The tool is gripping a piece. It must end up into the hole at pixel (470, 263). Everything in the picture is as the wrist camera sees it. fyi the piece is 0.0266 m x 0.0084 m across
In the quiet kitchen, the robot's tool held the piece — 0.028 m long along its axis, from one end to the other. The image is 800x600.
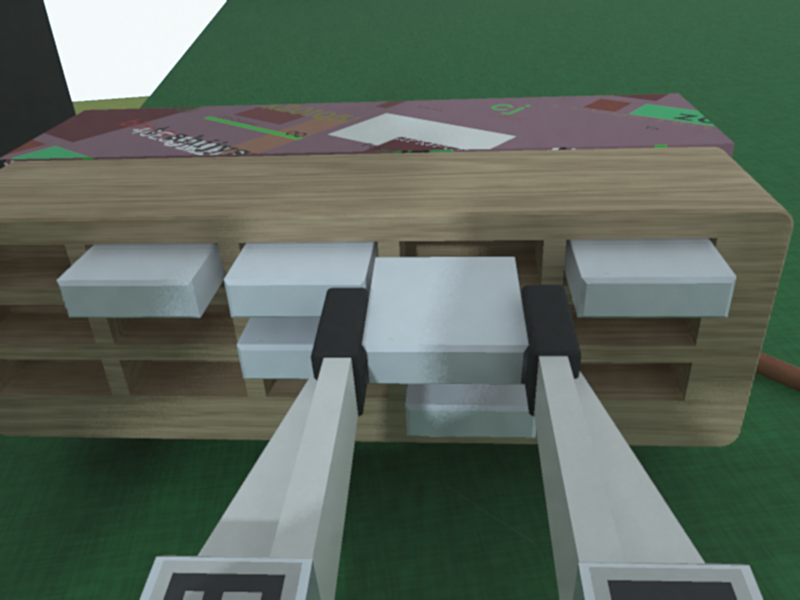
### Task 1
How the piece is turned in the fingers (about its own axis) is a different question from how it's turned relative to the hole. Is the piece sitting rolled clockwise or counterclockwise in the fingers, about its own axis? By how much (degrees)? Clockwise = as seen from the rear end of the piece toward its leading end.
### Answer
clockwise, 1°
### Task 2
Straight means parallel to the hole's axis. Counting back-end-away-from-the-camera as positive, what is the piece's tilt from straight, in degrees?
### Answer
5 degrees
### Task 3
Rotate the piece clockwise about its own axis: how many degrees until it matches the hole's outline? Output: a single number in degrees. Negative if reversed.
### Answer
-1
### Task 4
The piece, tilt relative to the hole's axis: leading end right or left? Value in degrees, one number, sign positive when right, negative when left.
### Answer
-1
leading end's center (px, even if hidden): (444, 273)
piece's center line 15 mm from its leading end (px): (444, 318)
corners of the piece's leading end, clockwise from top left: (380, 258), (509, 258), (507, 287), (382, 287)
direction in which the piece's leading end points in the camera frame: [0.05, -0.57, 0.82]
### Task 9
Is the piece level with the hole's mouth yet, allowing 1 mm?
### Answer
no
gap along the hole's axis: 4.4 mm
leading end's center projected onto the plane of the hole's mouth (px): (444, 262)
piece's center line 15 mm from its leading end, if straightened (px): (443, 312)
